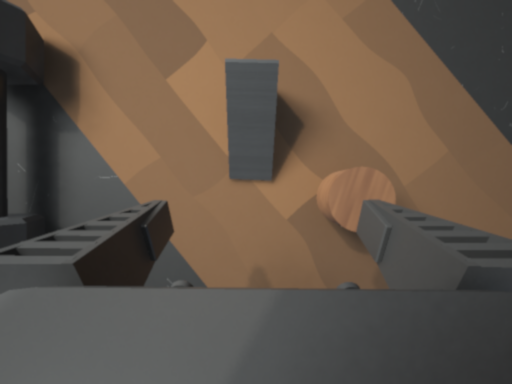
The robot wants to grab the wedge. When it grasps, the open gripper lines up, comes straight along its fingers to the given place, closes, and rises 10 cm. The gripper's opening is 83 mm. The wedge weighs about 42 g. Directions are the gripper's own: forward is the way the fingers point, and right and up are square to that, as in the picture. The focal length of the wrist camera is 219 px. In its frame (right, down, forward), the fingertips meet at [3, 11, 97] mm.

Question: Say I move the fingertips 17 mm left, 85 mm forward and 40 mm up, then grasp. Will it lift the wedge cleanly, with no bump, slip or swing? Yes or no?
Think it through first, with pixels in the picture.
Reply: Open fingertips: [181, 106] and [297, 104]
Their height above the table: 10 mm
Way in: clear.
The fingers overlap it by 19 mm from their tips.
Width at the pads: 31 mm
Once gripped, the pads press on it head-on.
Weight: about 42 g
Center of mass: [252, 115]
The pads can hold that.
Answer: Yes
